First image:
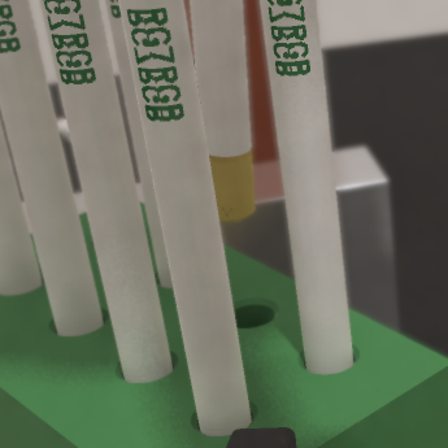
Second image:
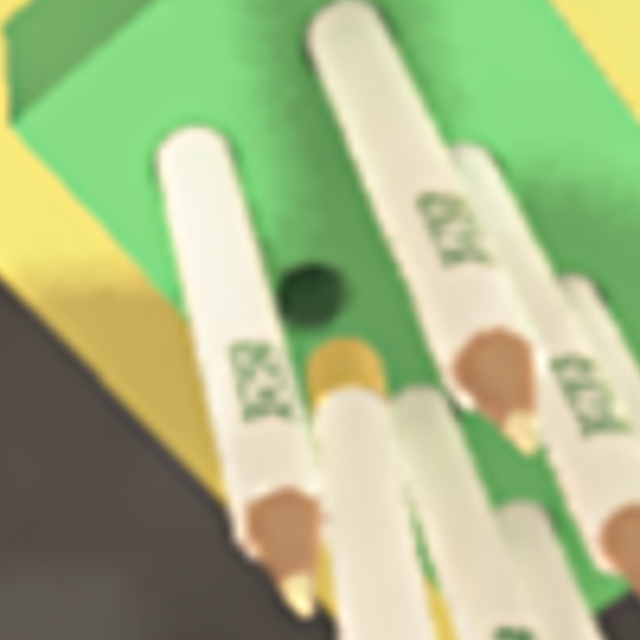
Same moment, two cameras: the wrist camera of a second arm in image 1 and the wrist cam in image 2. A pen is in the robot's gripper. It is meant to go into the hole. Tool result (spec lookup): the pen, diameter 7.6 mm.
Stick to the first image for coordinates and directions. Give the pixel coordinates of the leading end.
(231, 214)
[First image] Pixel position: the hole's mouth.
(250, 312)
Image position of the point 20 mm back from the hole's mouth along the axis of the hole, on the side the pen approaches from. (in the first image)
(234, 208)
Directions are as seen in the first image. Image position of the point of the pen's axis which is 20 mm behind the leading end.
(223, 97)
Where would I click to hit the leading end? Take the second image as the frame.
(342, 368)
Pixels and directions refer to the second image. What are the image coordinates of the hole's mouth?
(312, 300)
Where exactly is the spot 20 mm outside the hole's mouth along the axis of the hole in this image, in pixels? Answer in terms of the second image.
(339, 383)
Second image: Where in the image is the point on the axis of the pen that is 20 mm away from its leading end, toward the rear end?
(358, 464)
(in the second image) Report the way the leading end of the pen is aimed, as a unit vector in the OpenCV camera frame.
[-0.02, -0.58, 0.81]
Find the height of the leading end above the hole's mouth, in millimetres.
19.6
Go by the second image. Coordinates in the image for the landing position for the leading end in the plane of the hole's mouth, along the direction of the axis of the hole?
(316, 286)
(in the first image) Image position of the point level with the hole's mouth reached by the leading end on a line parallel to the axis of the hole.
(247, 317)
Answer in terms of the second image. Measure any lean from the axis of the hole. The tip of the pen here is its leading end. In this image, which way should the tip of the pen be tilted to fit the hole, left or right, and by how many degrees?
Left, 4 degrees
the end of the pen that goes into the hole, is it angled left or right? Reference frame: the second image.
right
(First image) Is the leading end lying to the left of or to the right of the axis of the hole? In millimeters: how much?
0.5 mm left
